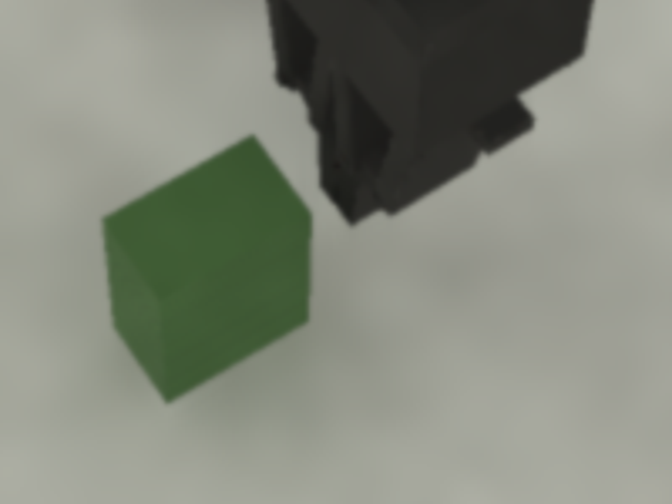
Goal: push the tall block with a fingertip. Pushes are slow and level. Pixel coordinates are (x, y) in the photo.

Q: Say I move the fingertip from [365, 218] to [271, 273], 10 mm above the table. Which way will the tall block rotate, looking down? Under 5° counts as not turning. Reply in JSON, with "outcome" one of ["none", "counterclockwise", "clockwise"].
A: {"outcome": "none"}
